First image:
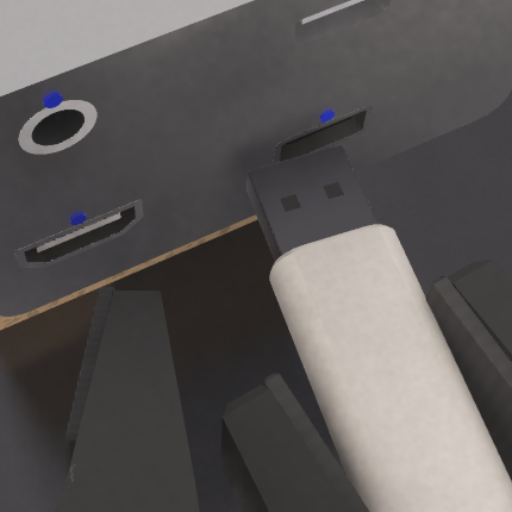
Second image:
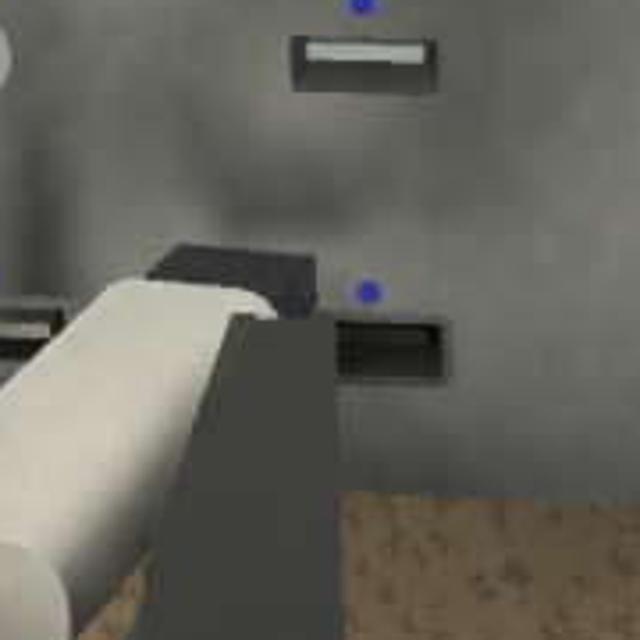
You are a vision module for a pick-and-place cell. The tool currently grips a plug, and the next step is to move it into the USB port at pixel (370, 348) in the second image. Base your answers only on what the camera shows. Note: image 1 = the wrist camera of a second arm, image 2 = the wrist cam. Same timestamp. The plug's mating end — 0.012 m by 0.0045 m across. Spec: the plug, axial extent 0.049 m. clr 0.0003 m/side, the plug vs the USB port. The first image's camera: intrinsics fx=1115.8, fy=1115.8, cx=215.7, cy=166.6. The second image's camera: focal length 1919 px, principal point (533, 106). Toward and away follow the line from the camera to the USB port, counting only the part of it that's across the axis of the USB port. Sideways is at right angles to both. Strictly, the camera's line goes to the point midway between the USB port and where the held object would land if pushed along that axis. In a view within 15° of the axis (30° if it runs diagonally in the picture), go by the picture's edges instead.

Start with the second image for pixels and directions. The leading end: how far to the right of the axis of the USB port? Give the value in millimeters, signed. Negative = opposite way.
-12.0

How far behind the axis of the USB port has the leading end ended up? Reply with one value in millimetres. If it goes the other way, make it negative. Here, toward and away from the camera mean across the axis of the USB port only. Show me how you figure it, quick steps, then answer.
The second image: leading end at (247, 273), USB port at (370, 348)
The first image: leading end at (293, 166), USB port at (322, 137)
Let g be the gap along the axis, d the offset away from the second image's camera, and s the offset to the right in the second image
s ≈ -12.0 mm
In the second image it looks -2.2 mm out along the axis: 0.46 g + 0.89 d + 0.07 s = -2.2
In the first image it looks 1.1 mm out along the axis: 0.9 g + 0.3 d + 0.31 s = 1.1
Solving: g = 7.1 mm, d = -5.2 mm
So: -5.2

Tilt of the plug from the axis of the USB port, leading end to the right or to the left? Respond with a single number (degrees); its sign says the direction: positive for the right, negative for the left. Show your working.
Leading end at (247, 273)
30 mm back along its center line: (91, 445)
If it were straight, that would be at (147, 450)
The difference has a component of 53.0 px to the left
At about 15.02 px/mm, that's 53.0 / 15.02 = 3.5 mm
Its back end leans asin(3.5 / 30) = 7° that way, so its leading end points to the right
So: 7
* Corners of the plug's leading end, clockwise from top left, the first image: (246, 170), (342, 142), (338, 162), (245, 189)
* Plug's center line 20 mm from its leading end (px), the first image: (356, 314)
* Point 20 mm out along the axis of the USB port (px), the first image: (400, 261)
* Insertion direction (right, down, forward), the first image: [-0.44, -0.78, 0.45]
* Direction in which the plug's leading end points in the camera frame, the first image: [-0.32, -0.82, 0.48]
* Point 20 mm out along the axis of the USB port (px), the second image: (328, 461)
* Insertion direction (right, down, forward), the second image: [0.08, -0.31, 0.95]
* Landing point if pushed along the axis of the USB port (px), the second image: (266, 241)
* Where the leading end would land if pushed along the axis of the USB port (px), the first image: (266, 121)
